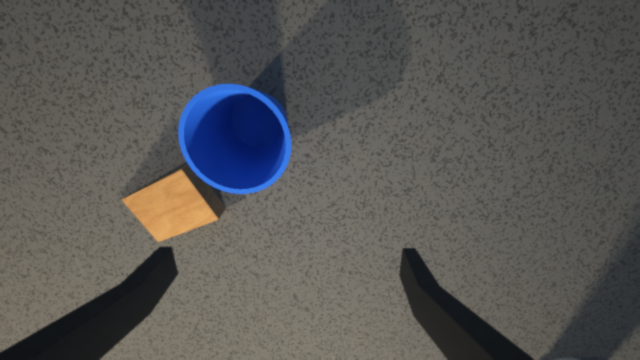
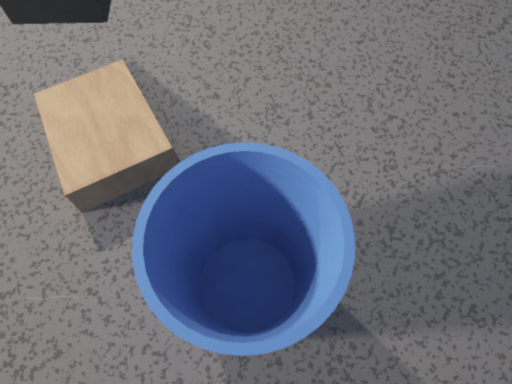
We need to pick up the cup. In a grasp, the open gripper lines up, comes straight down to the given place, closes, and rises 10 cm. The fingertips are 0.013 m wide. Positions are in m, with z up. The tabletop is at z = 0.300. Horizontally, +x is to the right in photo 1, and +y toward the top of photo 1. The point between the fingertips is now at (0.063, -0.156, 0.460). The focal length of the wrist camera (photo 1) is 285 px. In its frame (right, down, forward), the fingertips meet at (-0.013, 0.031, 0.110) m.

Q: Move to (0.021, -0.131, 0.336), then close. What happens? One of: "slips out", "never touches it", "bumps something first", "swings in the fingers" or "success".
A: success

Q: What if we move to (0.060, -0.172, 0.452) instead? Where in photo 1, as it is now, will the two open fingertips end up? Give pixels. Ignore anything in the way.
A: (184, 278) and (385, 279)

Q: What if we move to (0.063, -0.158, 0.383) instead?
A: (234, 185) and (370, 185)

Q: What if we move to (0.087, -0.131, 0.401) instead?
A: (262, 153) and (423, 153)

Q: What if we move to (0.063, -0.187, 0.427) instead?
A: (216, 267) and (379, 268)

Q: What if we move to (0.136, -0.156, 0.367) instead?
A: (348, 174) and (476, 174)

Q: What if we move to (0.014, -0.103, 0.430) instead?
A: (68, 108) and (277, 108)

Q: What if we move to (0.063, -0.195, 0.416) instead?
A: (225, 266) and (374, 267)

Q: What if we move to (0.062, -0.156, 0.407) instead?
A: (220, 199) and (376, 199)
